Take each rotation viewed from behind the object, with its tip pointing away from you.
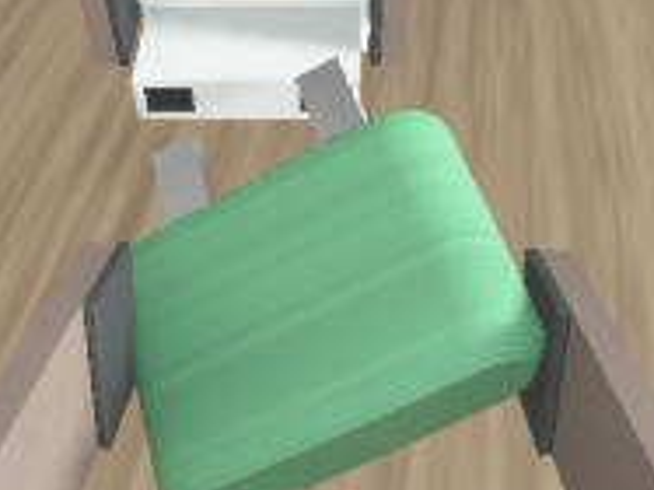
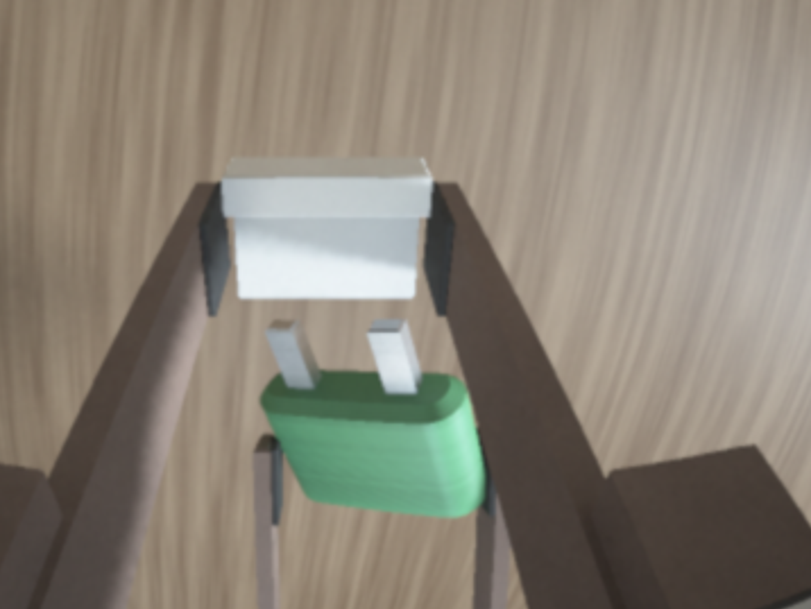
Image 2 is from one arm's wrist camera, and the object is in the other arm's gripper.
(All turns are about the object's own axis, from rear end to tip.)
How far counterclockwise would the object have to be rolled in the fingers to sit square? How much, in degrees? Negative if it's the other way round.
-24
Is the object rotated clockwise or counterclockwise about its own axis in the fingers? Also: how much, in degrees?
Counterclockwise, 24 deg
